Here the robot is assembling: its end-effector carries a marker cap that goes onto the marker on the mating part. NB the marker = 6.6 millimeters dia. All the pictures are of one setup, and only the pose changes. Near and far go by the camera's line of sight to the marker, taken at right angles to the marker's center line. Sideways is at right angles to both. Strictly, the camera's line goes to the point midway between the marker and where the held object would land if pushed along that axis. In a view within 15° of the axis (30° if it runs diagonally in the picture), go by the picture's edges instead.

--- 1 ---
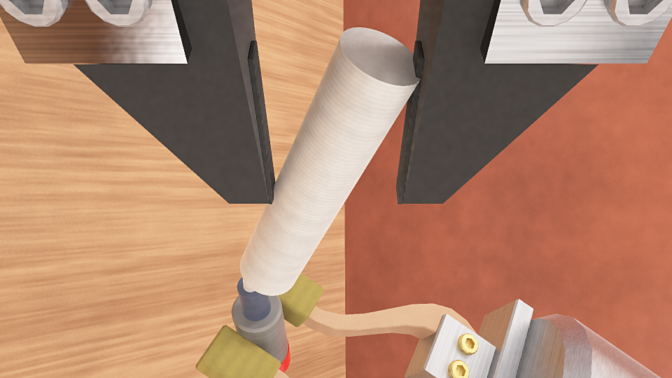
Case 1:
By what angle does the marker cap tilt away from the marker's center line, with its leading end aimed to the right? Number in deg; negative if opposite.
-21

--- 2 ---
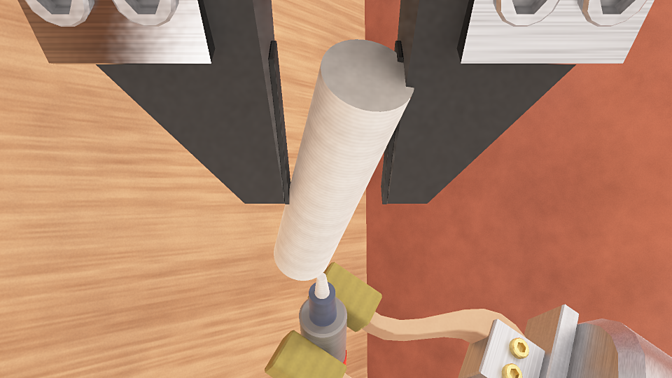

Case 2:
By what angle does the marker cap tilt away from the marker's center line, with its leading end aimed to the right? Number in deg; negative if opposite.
-11

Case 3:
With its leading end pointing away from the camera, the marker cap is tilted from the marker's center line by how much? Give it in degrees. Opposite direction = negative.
11

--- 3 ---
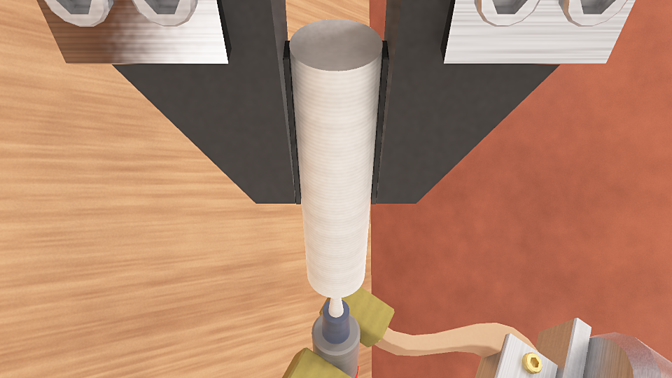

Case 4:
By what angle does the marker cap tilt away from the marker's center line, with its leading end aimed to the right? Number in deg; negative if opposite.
0

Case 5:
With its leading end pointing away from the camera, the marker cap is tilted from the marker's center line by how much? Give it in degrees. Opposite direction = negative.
0

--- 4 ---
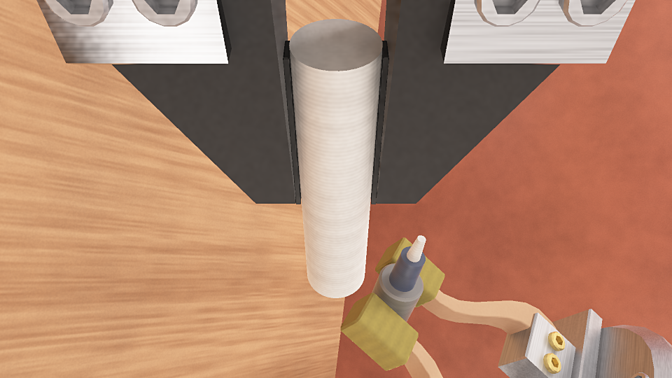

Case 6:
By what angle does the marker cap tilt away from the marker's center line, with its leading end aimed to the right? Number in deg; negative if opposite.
8

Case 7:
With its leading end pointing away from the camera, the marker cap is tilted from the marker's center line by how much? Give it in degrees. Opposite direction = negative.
7

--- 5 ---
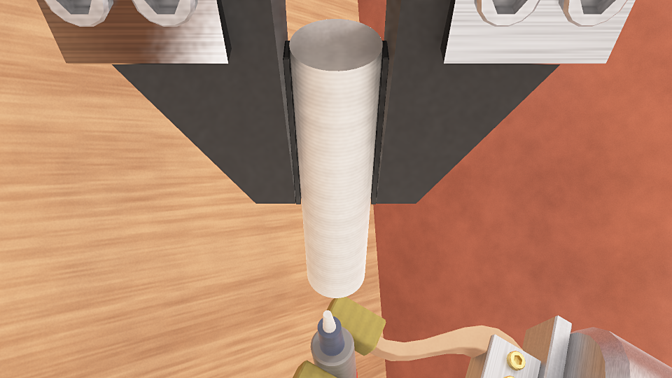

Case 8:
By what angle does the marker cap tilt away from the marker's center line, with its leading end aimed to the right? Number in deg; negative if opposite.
-4

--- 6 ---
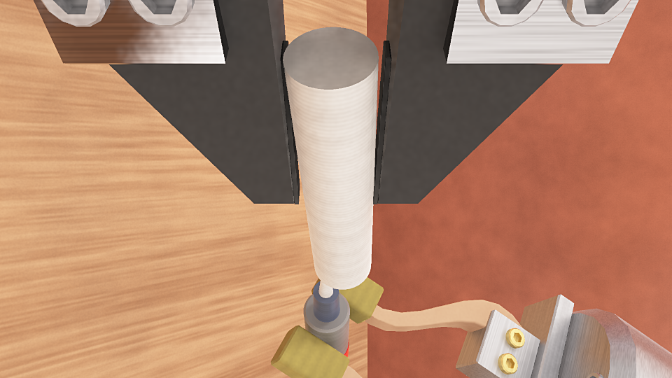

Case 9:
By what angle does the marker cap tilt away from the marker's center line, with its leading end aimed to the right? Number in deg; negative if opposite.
2

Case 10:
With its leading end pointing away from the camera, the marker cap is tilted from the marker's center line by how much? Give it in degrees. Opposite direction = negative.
1

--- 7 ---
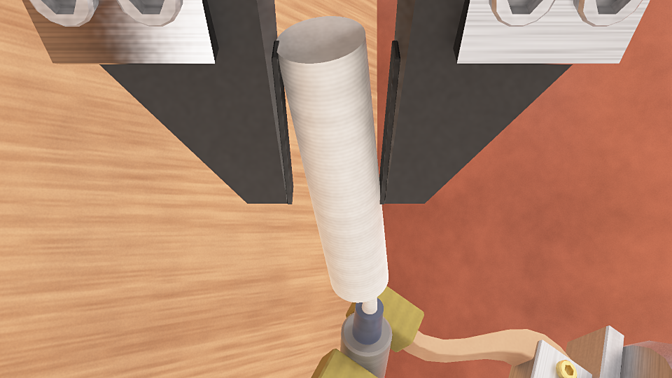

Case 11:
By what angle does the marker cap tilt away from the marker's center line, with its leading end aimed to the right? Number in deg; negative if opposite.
8

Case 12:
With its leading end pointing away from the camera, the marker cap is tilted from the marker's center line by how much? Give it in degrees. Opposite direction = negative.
1

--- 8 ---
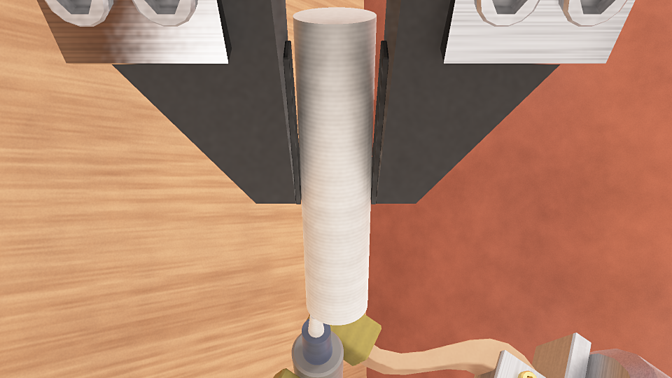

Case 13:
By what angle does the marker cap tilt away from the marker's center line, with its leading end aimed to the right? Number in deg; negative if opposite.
0

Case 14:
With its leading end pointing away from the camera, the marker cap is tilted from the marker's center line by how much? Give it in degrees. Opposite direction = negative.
-19
